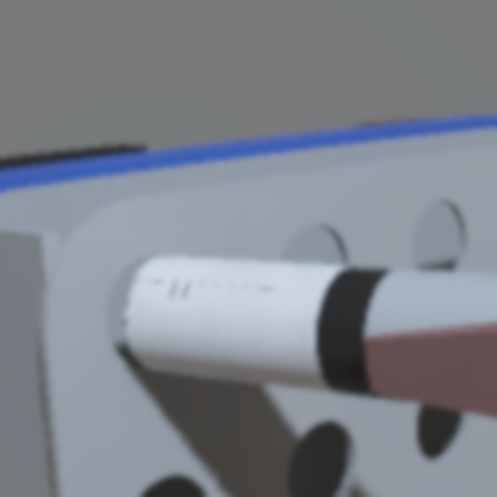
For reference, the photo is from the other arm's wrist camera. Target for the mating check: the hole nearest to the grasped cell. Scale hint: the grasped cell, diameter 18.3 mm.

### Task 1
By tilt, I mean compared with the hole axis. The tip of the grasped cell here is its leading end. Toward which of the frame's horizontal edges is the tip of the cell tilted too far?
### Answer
Toward the bottom edge
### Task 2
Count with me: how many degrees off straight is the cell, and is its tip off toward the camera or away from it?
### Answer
12 degrees, toward the camera.
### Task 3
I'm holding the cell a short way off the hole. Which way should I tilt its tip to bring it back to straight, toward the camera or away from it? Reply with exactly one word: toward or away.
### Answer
away
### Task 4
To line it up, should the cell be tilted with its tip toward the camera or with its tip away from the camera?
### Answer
Tilt it 12° with its tip away from the camera.
